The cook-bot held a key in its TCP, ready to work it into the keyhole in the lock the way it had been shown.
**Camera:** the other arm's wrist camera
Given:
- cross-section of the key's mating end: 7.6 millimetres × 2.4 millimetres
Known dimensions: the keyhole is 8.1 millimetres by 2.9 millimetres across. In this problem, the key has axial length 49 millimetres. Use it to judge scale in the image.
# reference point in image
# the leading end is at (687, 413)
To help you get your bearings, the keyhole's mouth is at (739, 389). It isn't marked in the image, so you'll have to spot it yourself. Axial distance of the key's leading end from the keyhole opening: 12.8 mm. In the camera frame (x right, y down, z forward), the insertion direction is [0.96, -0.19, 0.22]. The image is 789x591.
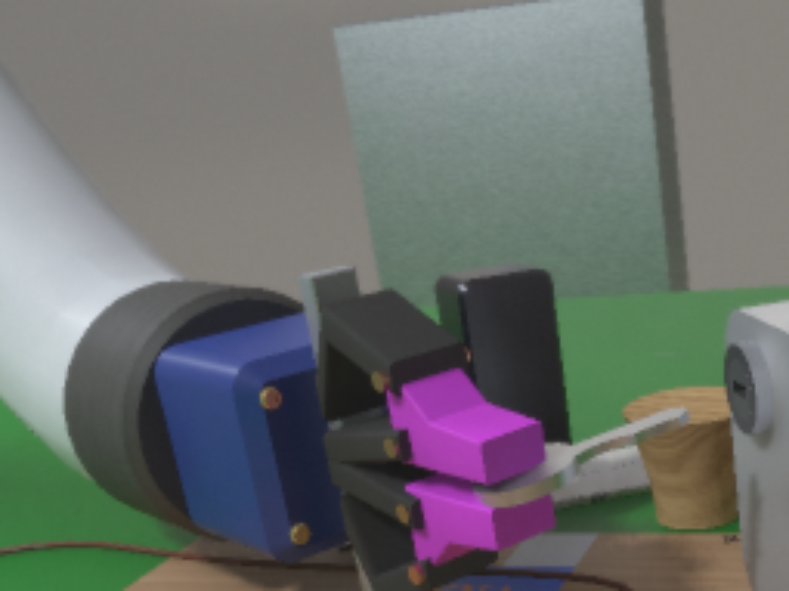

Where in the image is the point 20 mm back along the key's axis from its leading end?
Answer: (602, 445)
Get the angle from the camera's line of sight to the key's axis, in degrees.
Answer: 78°
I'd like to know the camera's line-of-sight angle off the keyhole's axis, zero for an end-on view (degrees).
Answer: 72°
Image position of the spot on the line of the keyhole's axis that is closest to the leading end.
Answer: (685, 399)
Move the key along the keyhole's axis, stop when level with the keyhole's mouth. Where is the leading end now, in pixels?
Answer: (741, 403)
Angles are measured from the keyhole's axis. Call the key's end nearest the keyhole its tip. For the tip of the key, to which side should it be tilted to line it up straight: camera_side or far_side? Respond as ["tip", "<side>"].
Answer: ["tip", "far_side"]
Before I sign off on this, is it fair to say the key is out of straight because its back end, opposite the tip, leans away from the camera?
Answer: Yes
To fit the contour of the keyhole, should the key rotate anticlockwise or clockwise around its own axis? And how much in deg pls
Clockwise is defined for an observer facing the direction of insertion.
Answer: Can't tell exactly from this view: somewhere between 35° clockwise and 7° anticlockwise. A closer look or another angle would help.
